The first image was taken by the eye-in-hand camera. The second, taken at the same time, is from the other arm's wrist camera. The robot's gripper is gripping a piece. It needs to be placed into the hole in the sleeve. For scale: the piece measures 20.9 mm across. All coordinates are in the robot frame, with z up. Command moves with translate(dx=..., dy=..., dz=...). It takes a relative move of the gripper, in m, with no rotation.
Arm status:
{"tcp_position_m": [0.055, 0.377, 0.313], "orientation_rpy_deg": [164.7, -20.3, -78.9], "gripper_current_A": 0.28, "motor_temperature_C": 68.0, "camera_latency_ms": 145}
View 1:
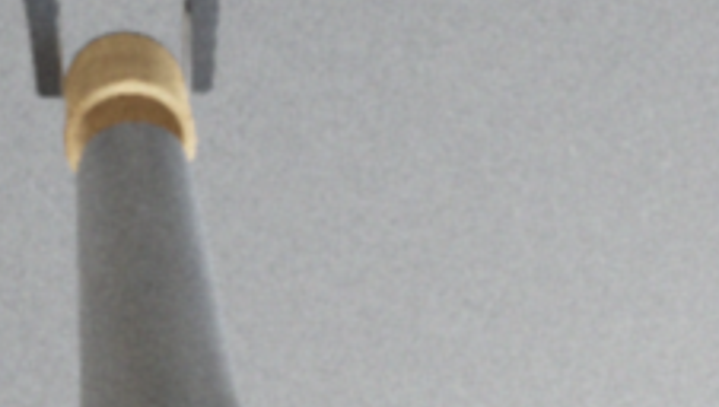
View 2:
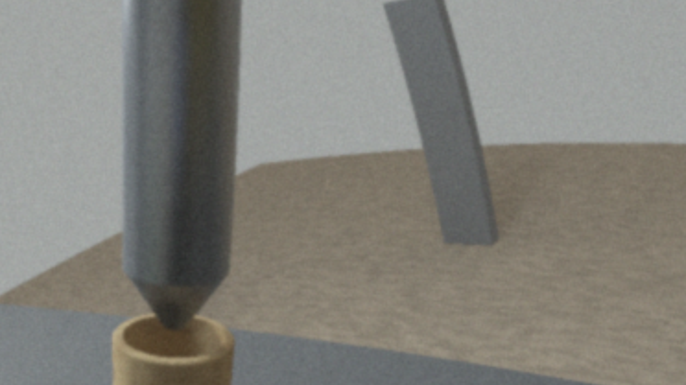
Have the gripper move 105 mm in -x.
translate(dx=-0.105, dy=0.000, dz=0.000)
